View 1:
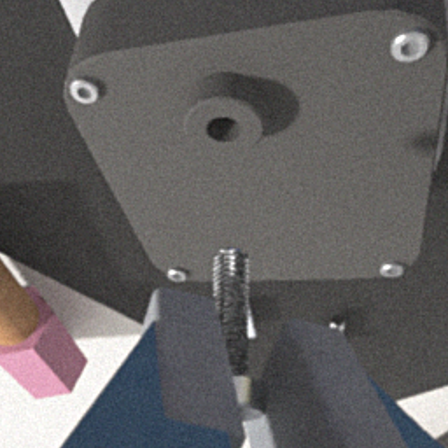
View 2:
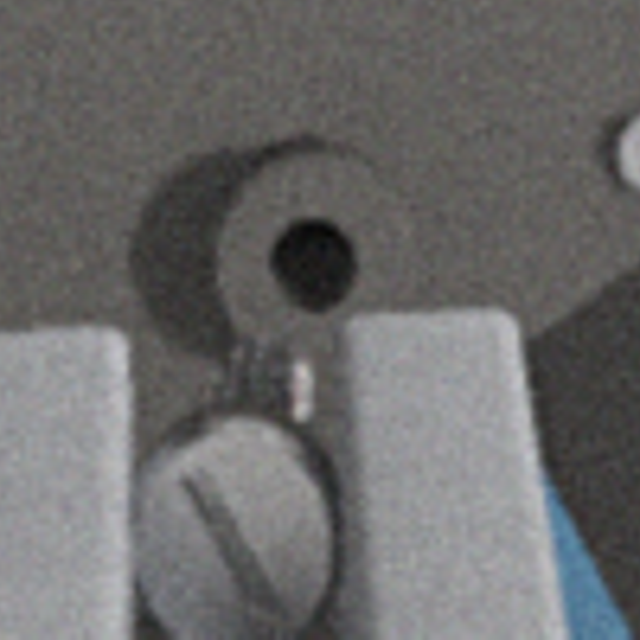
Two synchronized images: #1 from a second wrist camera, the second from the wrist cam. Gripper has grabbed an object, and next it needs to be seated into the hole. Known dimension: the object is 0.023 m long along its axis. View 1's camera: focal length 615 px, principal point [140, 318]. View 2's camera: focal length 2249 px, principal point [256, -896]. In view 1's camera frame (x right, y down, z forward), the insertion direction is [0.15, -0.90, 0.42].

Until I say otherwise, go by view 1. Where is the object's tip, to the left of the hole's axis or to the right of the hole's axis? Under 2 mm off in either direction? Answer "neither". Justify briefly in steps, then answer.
Tip at [231, 255], hole at [223, 129]
Gap along the axis ≈ 22.3 mm
Pushed straight in, it lands at [244, 134]
Its miss has a component of 21.4 px right
Scale that way ≈ 6.41 px/mm
Offset = 21.4 / 6.41 = 3.3 mm
=> Right

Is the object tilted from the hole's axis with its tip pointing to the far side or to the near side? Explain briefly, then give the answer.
Tip at [231, 255]
10 mm back along its center line: [230, 320]
If it were straight, that would be at [225, 318]
The difference has a component of 1.6 px to the far side
At about 3.2 px/mm, that's 1.6 / 3.2 = 0.5 mm
Its back end leans asin(0.5 / 10) = 3° that way, so its tip points to the near side
=> Near side

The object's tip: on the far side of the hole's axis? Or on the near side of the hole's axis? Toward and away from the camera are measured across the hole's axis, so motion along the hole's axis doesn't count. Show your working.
View 1: tip at [231, 255], hole at [223, 129]
View 2: tip at [267, 386], hole at [313, 265]
Let g be the gap along the axis, d the offset away from view 1's camera, and s the offset to the right in view 1
s ≈ 3.3 mm
In view 1 it looks 16.8 mm out along the axis: 0.74 g + 0.68 d - 0.02 s = 16.8
In view 2 it looks 5.2 mm out along the axis: 0.25 g - 0.96 d + 0.12 s = 5.2
Solving: g = 22.1 mm, d = 0.8 mm
=> Far side

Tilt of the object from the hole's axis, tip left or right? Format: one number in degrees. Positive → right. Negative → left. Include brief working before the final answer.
Tip at [231, 255]
10 mm back along its center line: [230, 320]
If it were straight, that would be at [225, 318]
The difference has a component of 6.0 px right
At about 7.44 px/mm, that's 6.0 / 7.44 = 0.8 mm
Its back end leans asin(0.8 / 10) = 5° that way, so its tip points left
=> -5
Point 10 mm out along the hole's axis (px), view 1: [217, 181]
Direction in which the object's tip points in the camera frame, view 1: [0.07, -0.92, 0.38]
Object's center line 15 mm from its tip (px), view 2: [246, 482]
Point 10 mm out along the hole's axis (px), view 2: [320, 311]
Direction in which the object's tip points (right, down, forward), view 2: [0.07, 0.25, 0.96]
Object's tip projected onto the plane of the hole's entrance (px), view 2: [258, 270]
